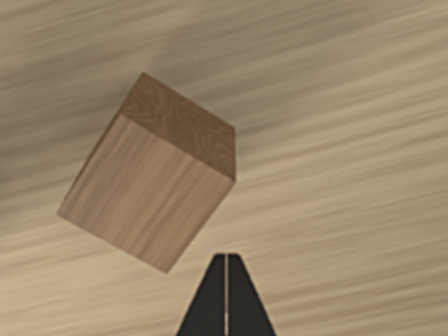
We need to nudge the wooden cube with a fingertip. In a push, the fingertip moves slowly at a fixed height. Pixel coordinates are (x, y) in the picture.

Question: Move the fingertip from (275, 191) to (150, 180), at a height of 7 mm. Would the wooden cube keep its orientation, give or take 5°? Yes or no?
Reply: No
